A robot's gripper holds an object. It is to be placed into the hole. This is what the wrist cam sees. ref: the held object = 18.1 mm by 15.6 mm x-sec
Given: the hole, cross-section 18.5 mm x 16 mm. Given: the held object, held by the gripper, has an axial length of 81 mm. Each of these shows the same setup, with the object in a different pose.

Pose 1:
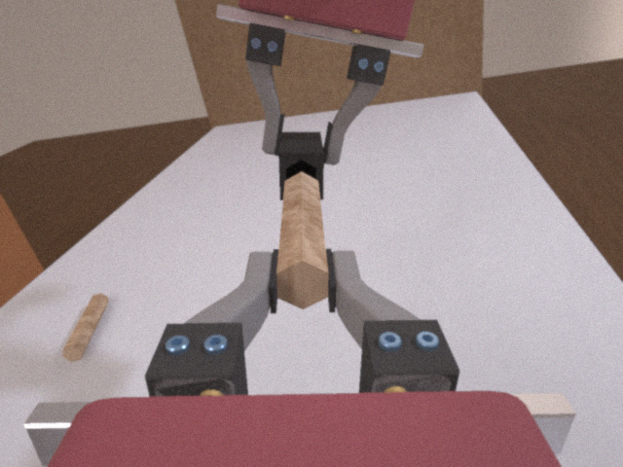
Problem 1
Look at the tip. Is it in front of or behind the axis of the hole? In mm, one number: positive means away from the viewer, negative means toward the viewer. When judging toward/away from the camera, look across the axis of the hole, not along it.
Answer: 0.0
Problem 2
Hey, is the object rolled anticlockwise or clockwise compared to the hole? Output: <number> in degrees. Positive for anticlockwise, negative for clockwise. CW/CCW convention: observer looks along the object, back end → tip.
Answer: 0
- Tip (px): (301, 190)
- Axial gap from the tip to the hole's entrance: 18.1 mm

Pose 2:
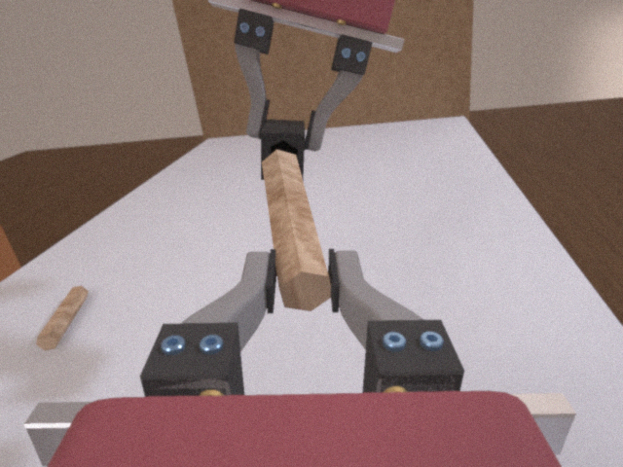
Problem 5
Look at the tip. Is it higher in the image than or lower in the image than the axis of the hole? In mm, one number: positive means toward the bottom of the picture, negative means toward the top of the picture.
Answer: -3.3
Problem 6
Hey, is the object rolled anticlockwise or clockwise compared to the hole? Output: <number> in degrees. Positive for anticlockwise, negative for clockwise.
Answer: +13
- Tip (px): (280, 167)
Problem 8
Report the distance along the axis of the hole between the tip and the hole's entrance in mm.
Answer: Hard to tell from nearly end-on: probably 22 to 46 mm. A look from the side would settle it.

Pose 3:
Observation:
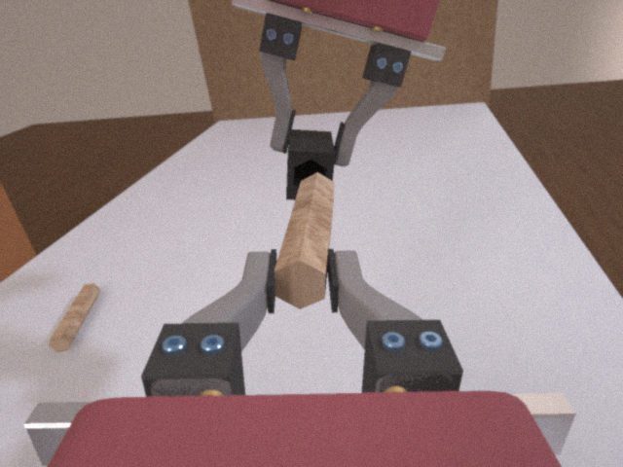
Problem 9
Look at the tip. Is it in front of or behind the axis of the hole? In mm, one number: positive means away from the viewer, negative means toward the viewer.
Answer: +3.6
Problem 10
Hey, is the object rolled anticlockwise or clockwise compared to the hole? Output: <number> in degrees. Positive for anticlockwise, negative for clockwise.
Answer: +3
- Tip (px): (317, 190)
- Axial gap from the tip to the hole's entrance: 9.4 mm

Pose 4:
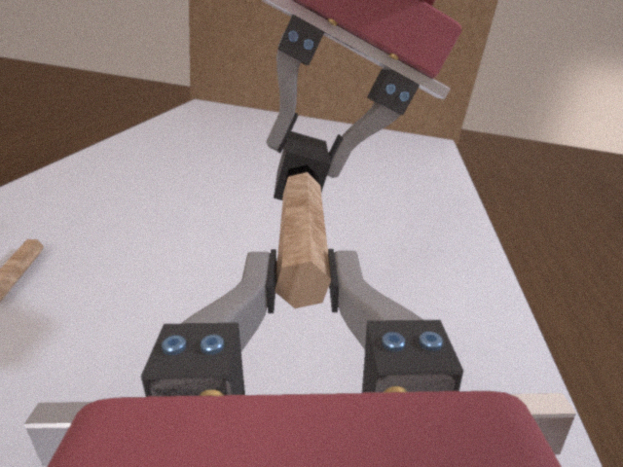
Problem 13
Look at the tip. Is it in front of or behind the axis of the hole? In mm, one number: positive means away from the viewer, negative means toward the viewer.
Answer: -0.2
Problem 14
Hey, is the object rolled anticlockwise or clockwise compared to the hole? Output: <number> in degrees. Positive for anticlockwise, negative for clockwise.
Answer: 0
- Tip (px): (301, 190)
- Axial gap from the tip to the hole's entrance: 11.9 mm

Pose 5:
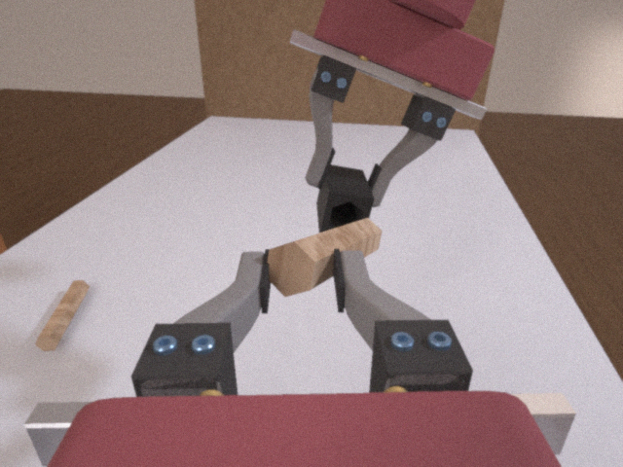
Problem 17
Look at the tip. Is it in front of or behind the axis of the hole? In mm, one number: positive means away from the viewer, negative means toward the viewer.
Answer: +5.0
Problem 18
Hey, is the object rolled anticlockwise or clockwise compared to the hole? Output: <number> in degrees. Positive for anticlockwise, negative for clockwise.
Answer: +4
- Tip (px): (364, 236)
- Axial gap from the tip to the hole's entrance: 13.7 mm

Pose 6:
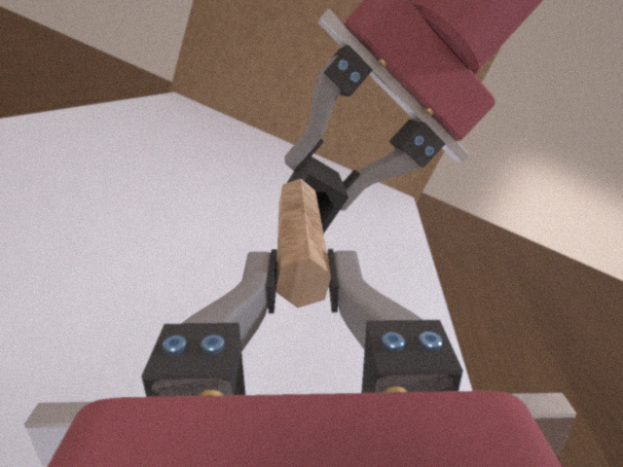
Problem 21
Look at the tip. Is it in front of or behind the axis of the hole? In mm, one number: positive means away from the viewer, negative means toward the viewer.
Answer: -7.3
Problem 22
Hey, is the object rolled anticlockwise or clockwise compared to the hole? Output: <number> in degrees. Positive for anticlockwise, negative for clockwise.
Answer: +20
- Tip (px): (296, 196)
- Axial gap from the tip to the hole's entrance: 2.2 mm

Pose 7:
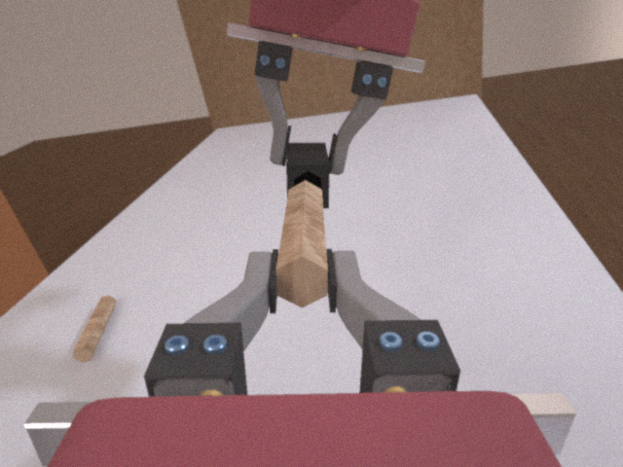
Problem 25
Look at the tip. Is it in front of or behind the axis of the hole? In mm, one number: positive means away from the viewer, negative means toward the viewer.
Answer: -4.0
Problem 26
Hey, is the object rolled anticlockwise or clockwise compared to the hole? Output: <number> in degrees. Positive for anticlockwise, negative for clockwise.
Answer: 0
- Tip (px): (305, 198)
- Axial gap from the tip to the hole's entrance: 25.4 mm

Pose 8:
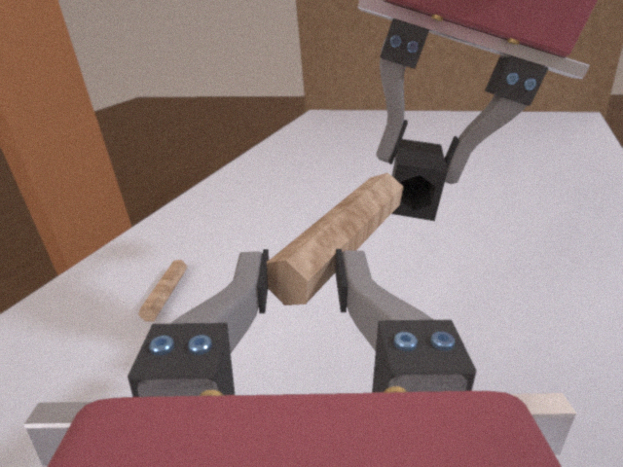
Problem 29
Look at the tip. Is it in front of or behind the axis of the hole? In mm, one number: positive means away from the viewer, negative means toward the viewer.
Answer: -4.3
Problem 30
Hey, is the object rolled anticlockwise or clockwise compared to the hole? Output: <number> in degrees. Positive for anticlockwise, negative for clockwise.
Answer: +1
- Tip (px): (384, 191)
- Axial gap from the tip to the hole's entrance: 8.5 mm
